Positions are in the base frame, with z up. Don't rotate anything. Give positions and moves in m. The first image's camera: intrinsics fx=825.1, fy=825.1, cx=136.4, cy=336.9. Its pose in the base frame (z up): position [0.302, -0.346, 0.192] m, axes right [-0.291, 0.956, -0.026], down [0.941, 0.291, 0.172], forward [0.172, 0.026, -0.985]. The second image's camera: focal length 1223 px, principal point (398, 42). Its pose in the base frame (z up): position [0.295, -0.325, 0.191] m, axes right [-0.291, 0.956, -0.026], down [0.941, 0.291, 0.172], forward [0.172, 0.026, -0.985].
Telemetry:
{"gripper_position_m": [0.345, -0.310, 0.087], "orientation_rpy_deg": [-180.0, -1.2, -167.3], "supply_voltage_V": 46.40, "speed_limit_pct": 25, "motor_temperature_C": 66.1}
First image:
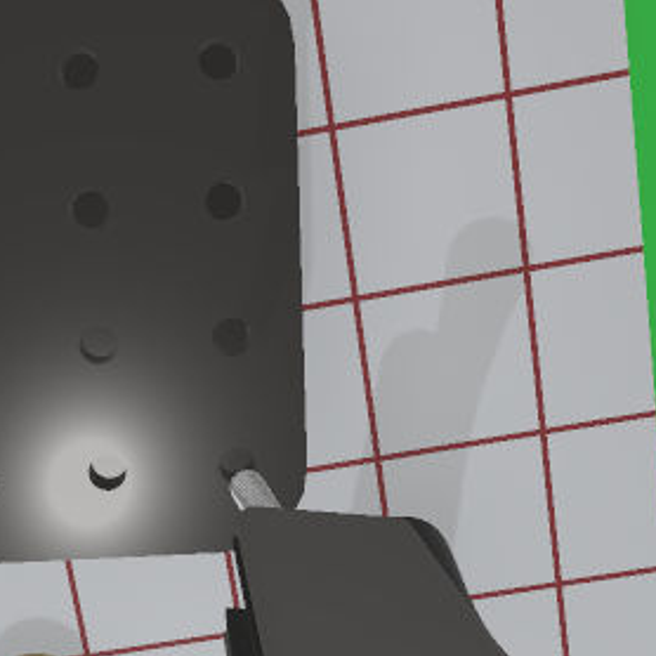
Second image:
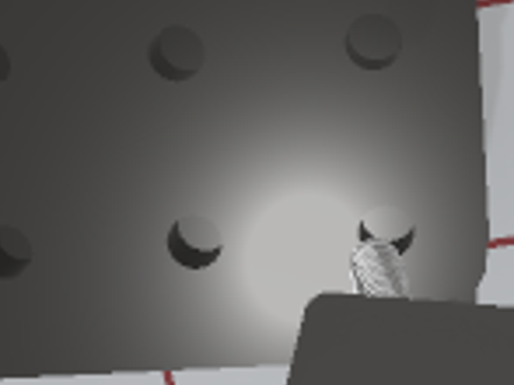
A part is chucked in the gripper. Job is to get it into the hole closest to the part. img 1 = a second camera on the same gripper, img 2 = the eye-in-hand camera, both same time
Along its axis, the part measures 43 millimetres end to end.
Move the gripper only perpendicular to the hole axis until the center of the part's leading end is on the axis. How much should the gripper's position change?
[0.003, 0.002, 0.000]
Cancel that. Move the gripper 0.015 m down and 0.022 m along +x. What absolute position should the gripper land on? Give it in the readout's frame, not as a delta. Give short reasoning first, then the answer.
Now at [0.345, -0.310, 0.087]
Move by [0.022, 0.000, -0.015]
x: 0.345 + 0.022 = 0.367
y: -0.310 + 0.000 = -0.310
z: 0.087 - 0.015 = 0.072
So: [0.367, -0.310, 0.072]
